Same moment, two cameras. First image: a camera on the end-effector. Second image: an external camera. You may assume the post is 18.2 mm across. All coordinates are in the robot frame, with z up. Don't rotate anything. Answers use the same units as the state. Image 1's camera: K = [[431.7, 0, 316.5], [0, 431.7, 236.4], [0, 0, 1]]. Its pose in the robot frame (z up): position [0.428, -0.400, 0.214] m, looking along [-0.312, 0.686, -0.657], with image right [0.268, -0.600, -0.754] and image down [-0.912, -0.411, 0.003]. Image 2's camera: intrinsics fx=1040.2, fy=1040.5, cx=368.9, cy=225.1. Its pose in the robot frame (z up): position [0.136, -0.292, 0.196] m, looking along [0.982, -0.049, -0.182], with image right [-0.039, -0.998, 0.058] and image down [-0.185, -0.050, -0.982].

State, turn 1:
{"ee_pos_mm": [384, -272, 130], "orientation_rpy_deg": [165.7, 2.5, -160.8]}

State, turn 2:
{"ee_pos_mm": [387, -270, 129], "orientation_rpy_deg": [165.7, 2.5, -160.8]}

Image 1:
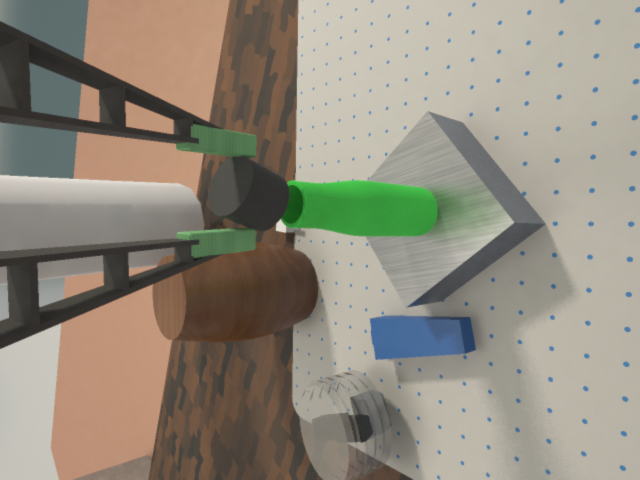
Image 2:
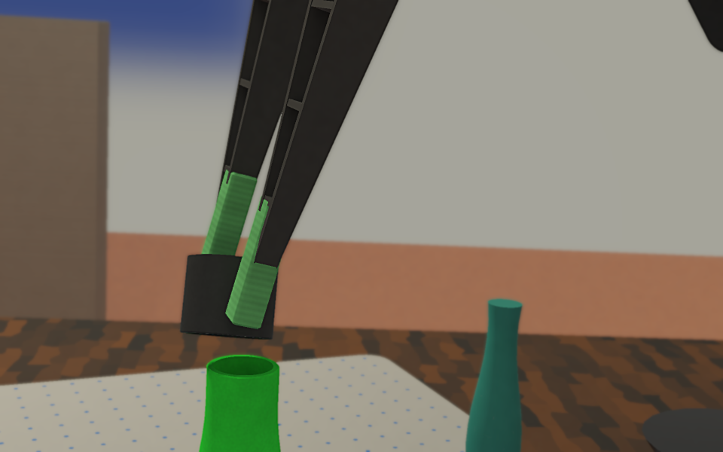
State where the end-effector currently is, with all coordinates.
[387, -270, 129]
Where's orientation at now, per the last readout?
[165.7, 2.5, -160.8]
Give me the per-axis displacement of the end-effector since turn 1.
[3, 2, -1]
